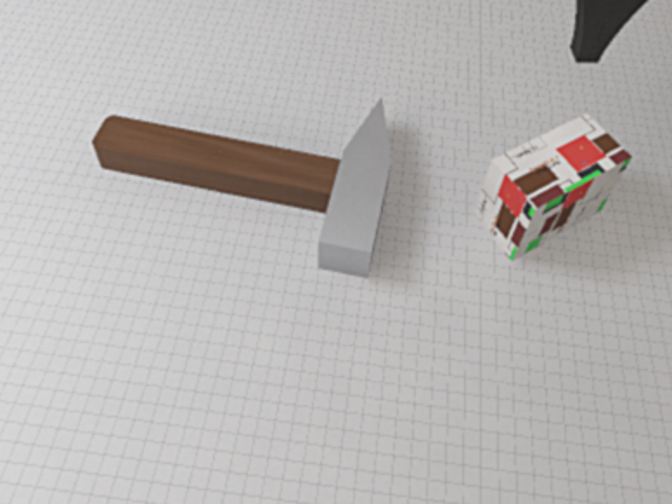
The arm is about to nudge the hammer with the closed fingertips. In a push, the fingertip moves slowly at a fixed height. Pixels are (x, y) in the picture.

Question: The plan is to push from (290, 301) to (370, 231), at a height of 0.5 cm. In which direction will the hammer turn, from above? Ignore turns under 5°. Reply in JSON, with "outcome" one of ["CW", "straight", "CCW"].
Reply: {"outcome": "CCW"}
